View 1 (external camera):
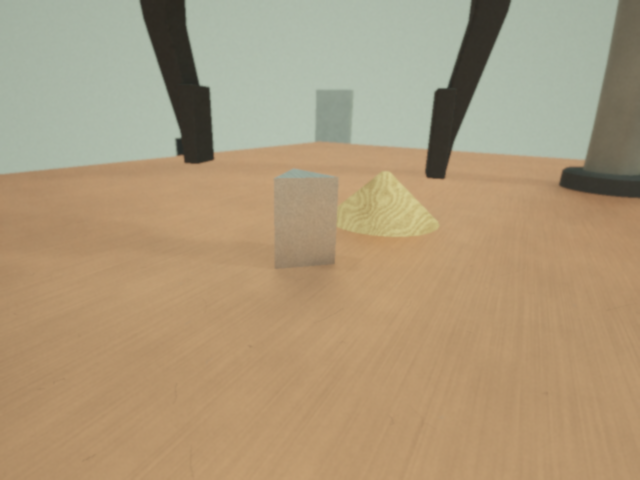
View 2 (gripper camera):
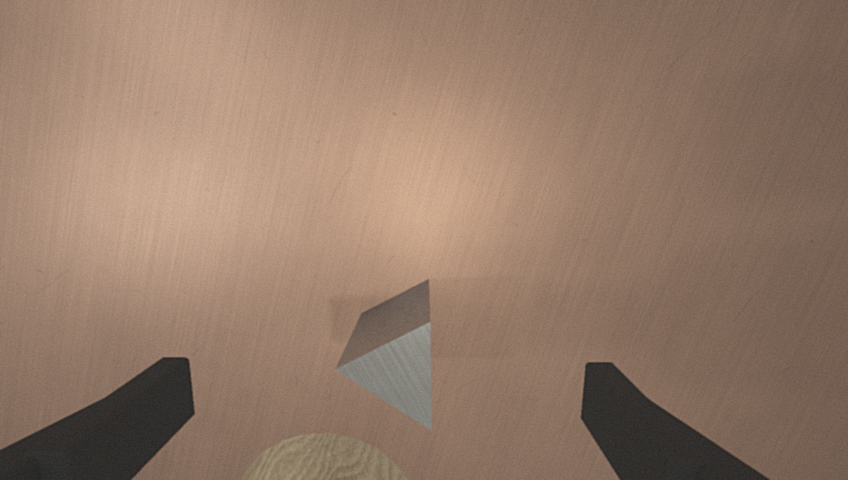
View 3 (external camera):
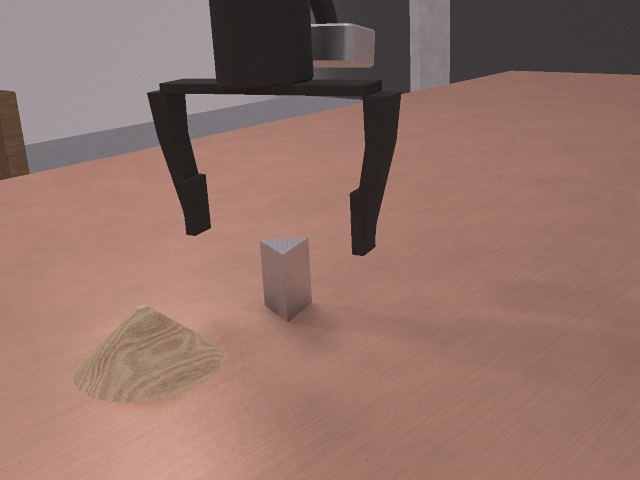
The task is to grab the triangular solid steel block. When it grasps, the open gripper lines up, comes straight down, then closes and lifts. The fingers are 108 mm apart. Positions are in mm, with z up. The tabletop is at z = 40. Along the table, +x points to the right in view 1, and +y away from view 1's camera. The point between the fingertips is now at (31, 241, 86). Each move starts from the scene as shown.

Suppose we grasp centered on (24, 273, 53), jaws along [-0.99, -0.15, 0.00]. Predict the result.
The fingers miss it, and close on air.

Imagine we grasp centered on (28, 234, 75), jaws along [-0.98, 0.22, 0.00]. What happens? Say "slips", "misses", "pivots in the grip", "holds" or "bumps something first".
holds

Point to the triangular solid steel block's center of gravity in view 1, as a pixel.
(301, 218)
